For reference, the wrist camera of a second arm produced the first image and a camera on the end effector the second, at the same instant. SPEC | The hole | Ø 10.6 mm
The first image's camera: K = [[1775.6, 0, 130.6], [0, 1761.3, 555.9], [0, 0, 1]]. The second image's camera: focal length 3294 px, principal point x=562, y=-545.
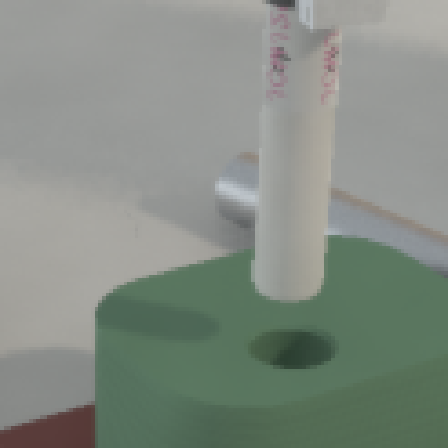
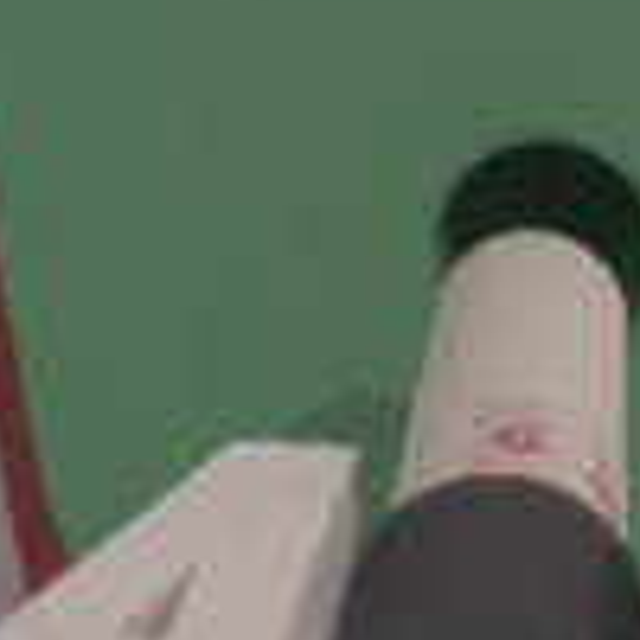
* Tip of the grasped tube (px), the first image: x=287, y=286
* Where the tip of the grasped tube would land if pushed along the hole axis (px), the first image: x=283, y=344
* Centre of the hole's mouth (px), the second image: x=544, y=254
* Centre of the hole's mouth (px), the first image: x=291, y=345
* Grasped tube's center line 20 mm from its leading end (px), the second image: x=514, y=465
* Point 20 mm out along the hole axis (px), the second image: x=530, y=378
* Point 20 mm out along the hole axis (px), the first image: x=301, y=200
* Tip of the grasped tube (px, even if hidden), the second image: x=531, y=321
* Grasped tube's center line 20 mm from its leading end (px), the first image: x=296, y=135
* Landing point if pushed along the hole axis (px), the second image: x=536, y=273
